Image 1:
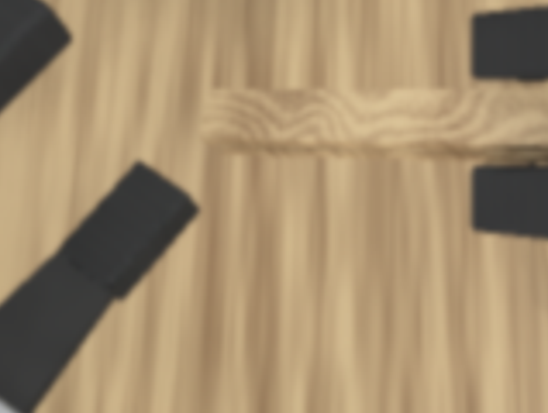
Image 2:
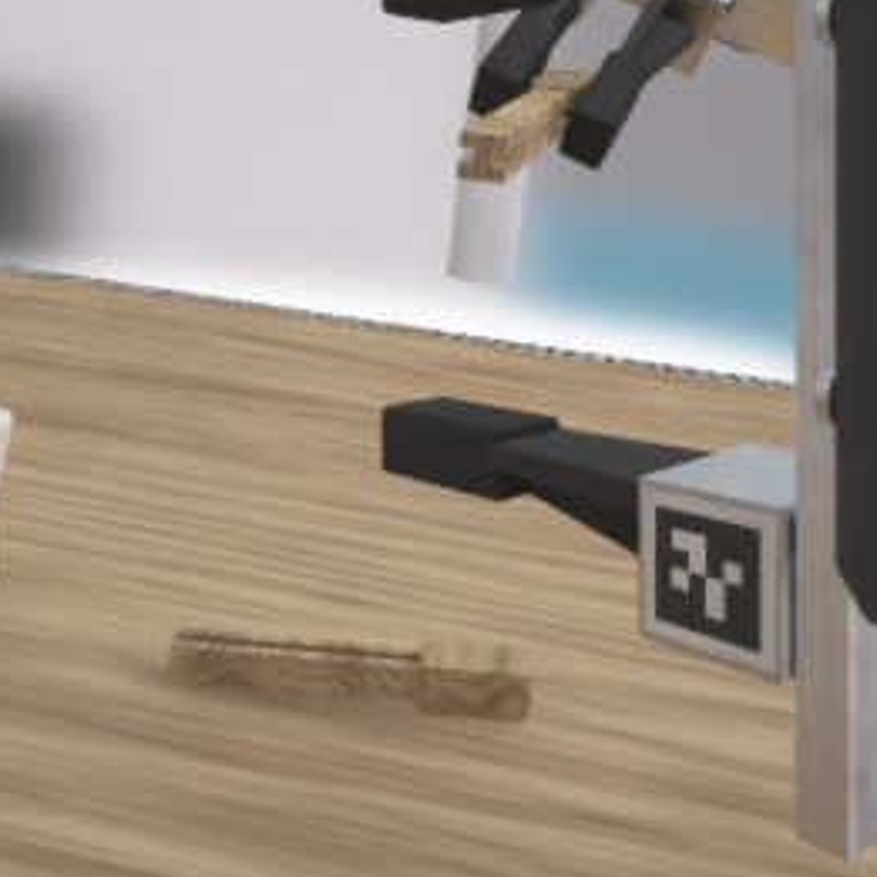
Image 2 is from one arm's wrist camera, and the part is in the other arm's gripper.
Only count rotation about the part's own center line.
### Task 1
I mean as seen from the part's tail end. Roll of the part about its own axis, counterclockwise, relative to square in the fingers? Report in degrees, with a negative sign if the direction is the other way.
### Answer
-19
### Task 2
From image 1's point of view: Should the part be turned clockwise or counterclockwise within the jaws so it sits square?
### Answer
Counterclockwise
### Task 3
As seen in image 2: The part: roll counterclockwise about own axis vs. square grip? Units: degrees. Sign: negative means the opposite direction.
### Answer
19
